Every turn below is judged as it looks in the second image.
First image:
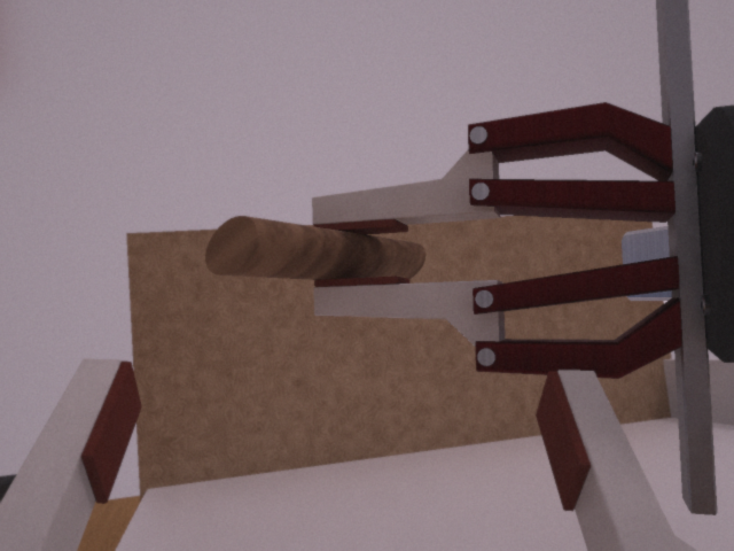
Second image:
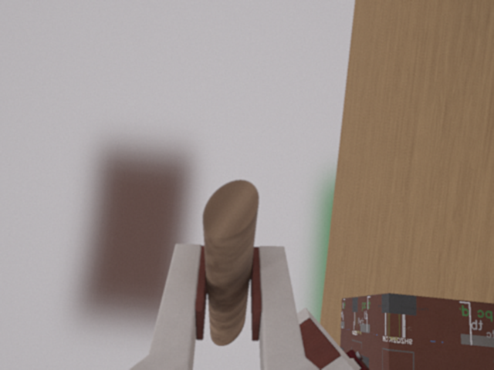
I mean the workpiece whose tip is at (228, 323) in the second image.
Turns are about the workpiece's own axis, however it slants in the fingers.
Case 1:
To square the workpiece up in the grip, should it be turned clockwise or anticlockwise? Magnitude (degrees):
Anticlockwise, 26.7°
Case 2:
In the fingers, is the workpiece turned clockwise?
Yes
